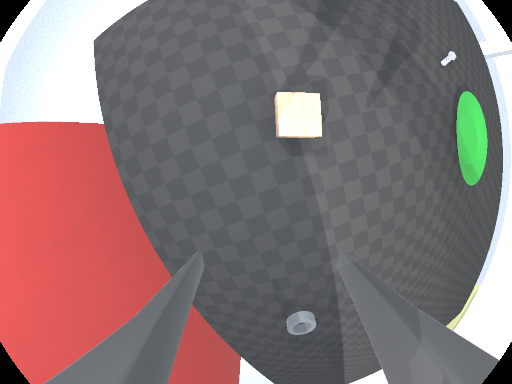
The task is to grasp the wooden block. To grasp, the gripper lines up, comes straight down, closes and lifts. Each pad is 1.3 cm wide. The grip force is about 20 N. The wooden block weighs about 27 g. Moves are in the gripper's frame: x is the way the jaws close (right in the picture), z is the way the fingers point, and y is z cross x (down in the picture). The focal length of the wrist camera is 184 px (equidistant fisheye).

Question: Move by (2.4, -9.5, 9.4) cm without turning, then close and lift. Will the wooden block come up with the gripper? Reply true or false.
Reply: true
